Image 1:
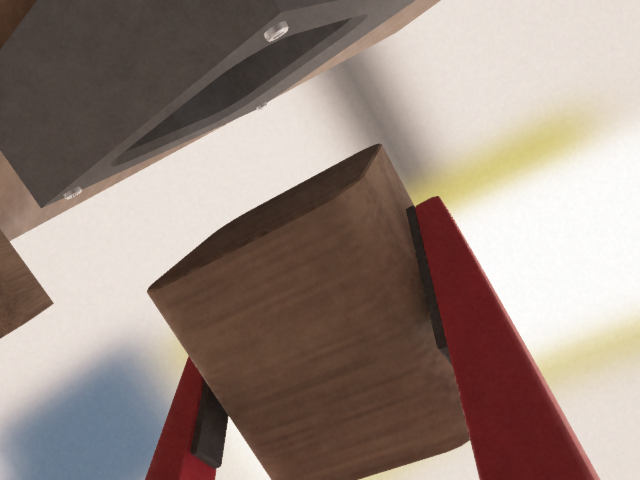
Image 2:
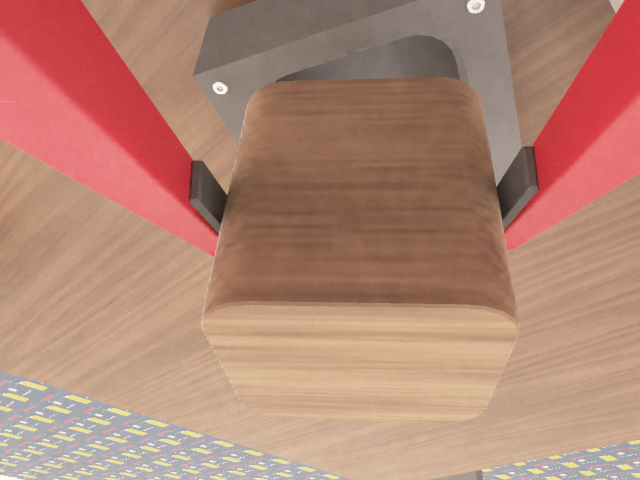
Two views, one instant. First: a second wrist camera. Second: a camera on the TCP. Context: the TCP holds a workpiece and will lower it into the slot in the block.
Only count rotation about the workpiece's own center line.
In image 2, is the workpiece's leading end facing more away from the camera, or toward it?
Away
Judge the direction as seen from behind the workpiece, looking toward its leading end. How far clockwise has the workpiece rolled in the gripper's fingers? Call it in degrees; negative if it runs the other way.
0
